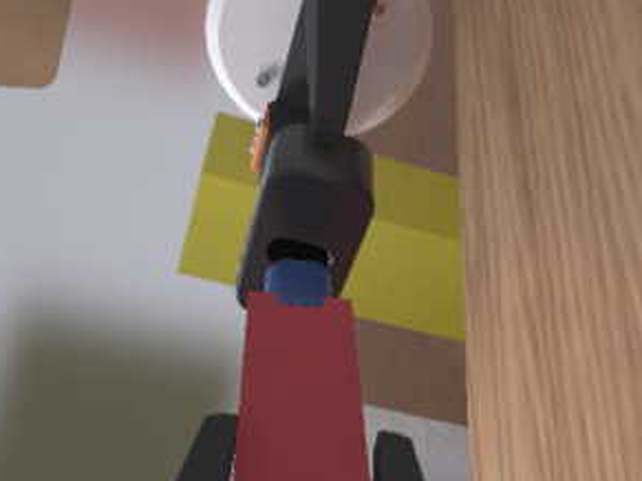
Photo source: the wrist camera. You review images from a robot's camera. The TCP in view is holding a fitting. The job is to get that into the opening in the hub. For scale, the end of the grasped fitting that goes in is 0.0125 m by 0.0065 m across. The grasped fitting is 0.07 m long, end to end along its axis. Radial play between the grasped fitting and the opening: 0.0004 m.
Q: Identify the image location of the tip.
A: [298, 271]

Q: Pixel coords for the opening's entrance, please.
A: [298, 255]

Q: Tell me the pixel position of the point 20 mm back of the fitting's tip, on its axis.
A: [298, 342]

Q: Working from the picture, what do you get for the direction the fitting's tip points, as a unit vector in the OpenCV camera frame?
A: [-0.02, -0.58, 0.81]

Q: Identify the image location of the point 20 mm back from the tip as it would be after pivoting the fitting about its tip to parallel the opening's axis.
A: [290, 346]

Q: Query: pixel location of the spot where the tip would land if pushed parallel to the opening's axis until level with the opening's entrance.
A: [300, 248]

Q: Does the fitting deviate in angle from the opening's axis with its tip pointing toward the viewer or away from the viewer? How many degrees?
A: 3° away

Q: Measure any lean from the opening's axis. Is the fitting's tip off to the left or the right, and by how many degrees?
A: The left, 4°

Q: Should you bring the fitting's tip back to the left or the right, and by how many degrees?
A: The right, 4°

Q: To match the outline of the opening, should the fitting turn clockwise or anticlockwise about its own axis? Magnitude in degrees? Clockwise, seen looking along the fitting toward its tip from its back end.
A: 9° clockwise

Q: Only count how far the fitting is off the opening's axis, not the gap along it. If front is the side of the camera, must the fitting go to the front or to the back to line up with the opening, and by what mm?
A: To the back, 2.0 mm.

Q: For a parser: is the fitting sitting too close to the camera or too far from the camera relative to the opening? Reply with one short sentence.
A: It is too close to the camera.
